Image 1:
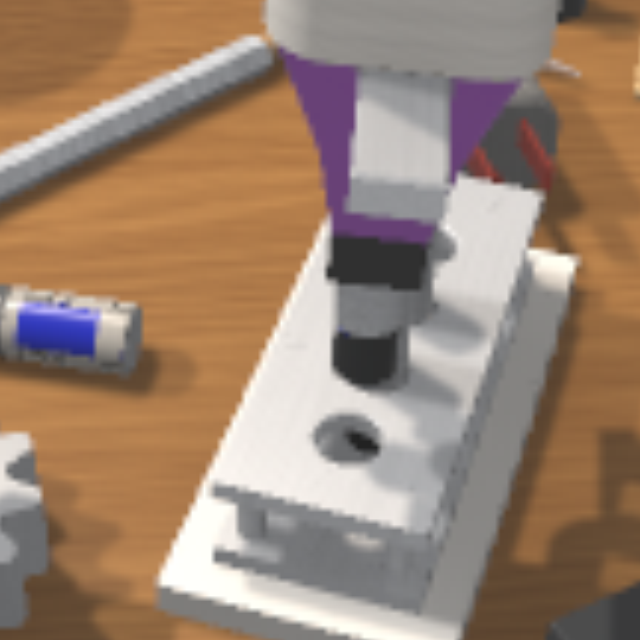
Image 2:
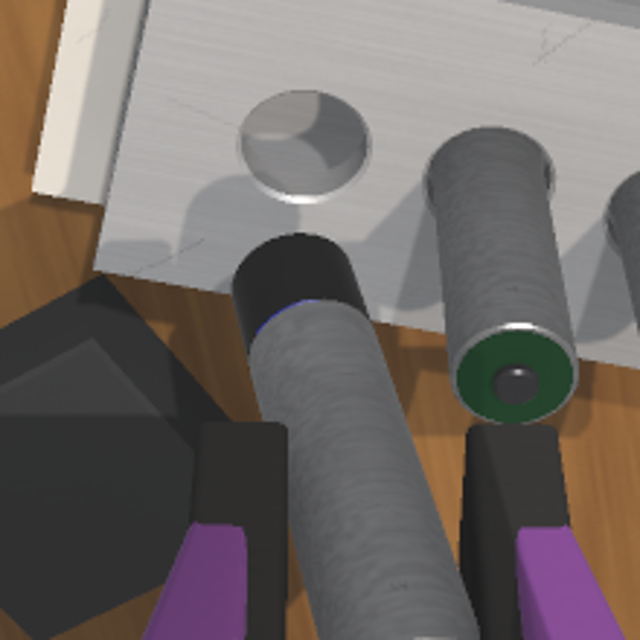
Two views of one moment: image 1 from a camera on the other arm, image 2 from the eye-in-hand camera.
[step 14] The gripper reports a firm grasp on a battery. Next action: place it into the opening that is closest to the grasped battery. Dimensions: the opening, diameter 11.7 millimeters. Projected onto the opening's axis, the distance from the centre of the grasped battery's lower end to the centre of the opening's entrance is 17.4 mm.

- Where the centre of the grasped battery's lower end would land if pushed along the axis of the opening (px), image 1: (359, 442)
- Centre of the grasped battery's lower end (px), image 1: (364, 369)
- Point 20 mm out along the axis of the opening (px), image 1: (353, 352)

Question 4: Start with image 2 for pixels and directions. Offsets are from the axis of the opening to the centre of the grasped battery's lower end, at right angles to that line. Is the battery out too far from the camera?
Yes

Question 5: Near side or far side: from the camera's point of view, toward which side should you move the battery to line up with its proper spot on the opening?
Near side
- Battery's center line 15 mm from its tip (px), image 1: (368, 289)
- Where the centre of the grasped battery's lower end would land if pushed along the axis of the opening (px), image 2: (294, 164)

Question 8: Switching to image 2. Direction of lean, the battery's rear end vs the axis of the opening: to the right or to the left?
Right

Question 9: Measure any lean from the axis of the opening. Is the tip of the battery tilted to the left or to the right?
The tip is tilted to the left.
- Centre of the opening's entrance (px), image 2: (304, 147)

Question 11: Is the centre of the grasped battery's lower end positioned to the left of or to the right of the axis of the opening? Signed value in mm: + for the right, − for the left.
-0.9
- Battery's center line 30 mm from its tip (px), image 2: (370, 541)
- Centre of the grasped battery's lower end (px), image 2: (291, 281)
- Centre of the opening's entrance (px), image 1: (349, 438)
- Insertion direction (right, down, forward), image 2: [0.00, -0.46, 0.89]
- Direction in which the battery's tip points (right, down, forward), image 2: [-0.20, -0.46, 0.87]
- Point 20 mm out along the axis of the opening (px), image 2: (301, 283)

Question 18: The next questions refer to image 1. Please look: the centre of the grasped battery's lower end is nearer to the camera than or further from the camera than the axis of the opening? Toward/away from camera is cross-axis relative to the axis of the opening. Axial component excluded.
Nearer

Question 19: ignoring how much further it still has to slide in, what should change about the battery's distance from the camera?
make it farther

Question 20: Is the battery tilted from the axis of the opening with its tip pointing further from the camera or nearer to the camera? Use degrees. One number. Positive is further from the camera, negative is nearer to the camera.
-12
